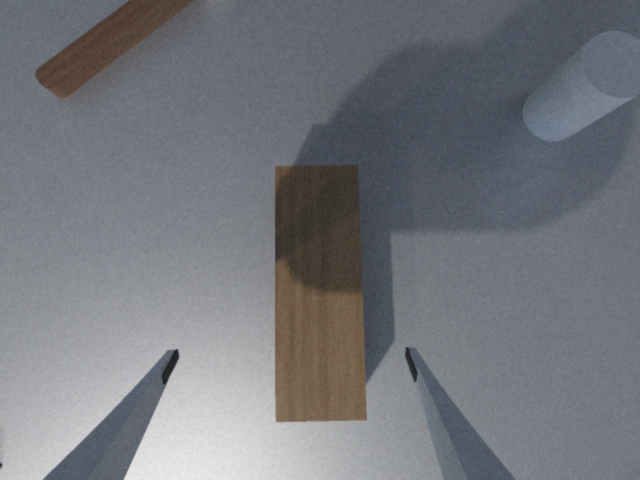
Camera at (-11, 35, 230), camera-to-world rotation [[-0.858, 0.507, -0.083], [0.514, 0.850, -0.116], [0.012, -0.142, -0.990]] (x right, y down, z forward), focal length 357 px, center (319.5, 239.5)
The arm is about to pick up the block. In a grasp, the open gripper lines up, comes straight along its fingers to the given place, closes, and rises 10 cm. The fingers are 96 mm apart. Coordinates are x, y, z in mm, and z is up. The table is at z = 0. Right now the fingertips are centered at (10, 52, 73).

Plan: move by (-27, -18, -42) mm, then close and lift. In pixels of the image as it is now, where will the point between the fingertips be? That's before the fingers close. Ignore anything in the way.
(322, 284)

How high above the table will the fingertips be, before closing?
31 mm

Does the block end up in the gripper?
Yes

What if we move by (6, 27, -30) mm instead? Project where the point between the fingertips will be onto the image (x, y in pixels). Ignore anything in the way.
(313, 397)

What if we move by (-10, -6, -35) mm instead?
(306, 320)
